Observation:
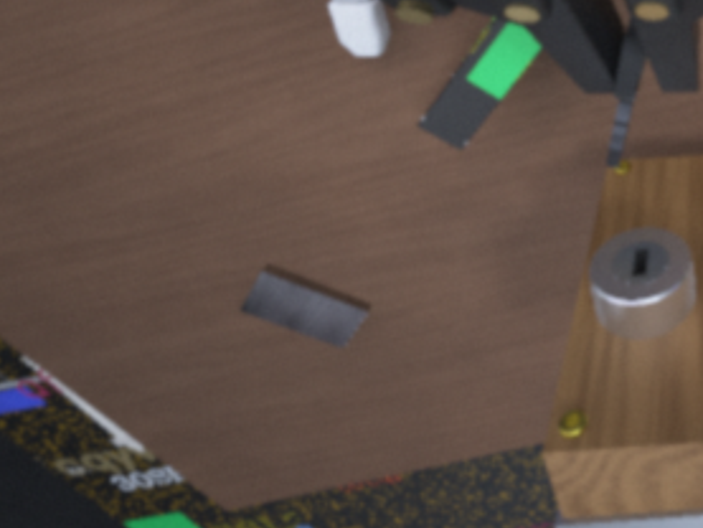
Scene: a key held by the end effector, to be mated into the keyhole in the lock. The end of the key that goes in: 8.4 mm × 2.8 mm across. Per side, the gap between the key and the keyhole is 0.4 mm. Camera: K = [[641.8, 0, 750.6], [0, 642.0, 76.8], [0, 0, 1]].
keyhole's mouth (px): [640, 262]

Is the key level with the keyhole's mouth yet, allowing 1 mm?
no
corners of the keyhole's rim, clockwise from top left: [635, 249], [649, 248], [646, 275], [631, 276]
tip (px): [613, 164]

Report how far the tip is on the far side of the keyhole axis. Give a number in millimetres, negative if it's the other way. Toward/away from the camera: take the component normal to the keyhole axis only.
-2.1

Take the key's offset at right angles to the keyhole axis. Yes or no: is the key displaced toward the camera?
Yes
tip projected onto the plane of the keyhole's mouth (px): [630, 270]

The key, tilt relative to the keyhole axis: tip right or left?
left

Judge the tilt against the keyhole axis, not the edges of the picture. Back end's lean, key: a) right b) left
a
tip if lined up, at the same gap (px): [625, 156]
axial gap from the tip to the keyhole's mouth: 32.9 mm
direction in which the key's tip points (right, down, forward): [-0.26, 0.84, 0.47]
